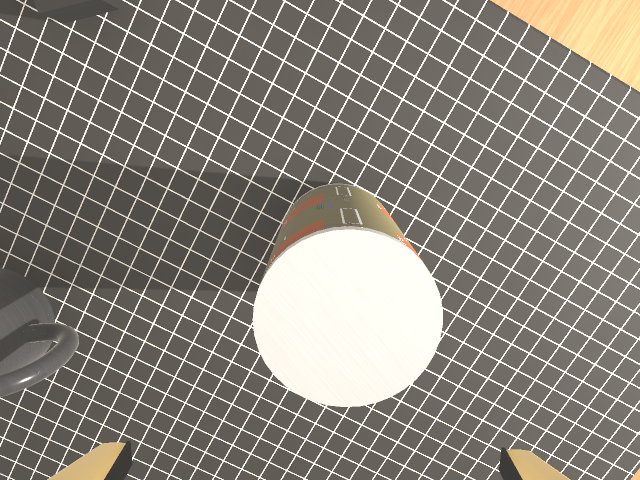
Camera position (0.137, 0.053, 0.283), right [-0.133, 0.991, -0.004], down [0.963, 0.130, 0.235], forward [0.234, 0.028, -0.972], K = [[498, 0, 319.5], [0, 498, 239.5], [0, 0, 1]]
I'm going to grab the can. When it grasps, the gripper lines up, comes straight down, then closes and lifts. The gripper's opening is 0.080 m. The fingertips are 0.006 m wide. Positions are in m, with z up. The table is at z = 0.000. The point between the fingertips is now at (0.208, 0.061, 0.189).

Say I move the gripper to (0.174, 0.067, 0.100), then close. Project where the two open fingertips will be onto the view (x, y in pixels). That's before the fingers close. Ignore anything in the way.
(238, 221) and (451, 225)

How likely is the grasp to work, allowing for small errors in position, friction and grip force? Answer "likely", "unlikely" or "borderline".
unlikely

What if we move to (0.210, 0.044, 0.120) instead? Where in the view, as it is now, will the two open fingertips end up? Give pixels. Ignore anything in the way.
(155, 324) and (383, 328)

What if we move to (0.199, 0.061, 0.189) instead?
(135, 417) and (510, 423)

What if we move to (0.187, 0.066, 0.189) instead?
(162, 368) and (547, 375)

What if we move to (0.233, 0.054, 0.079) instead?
(204, 338) and (384, 341)

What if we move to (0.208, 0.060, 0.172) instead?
(151, 408) and (471, 414)

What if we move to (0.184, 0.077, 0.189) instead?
(213, 359) and (600, 366)
